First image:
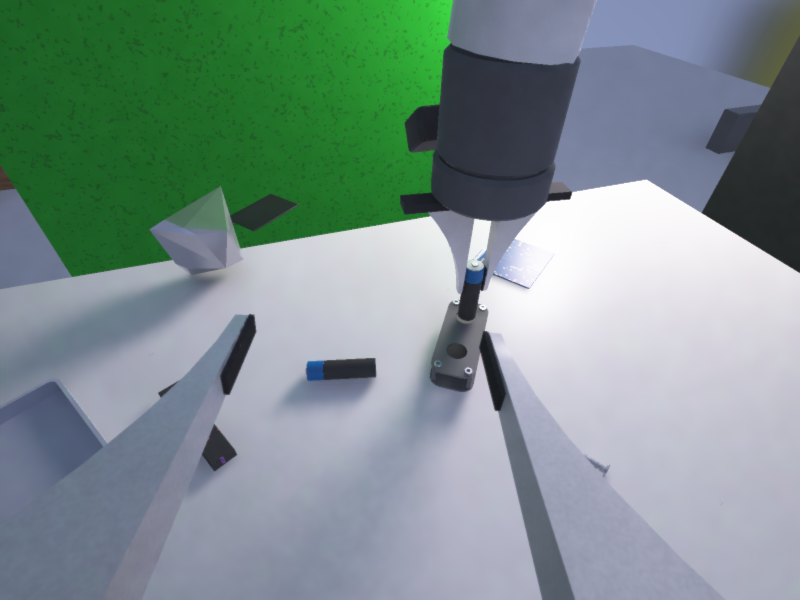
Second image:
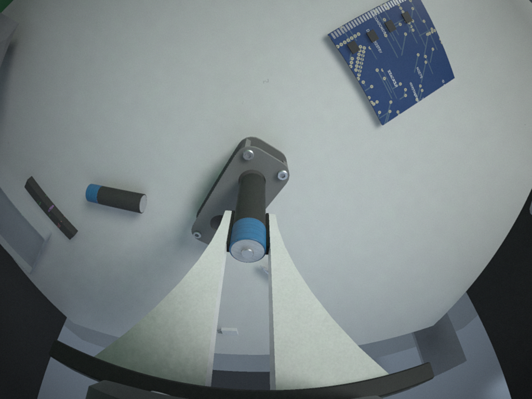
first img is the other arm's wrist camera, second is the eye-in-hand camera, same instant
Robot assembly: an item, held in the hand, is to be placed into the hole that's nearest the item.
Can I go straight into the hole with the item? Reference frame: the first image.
Yes. It's lined up and straight, so slide it straight in.
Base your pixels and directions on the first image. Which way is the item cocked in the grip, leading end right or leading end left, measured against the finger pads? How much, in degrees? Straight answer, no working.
Right, 0.1°
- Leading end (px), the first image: (466, 314)
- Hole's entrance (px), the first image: (465, 316)
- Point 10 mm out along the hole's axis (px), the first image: (467, 307)
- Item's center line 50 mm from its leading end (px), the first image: (474, 265)
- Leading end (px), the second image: (252, 184)
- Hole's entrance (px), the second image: (251, 181)
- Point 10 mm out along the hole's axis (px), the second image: (251, 191)
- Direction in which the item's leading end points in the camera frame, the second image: [-0.01, -0.57, 0.82]
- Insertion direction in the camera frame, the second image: [-0.01, -0.57, 0.82]
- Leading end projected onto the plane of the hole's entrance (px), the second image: (252, 182)
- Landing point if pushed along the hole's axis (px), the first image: (466, 316)
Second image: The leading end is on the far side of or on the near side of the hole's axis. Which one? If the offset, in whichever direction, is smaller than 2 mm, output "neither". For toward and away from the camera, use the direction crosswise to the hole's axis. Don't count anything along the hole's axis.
neither
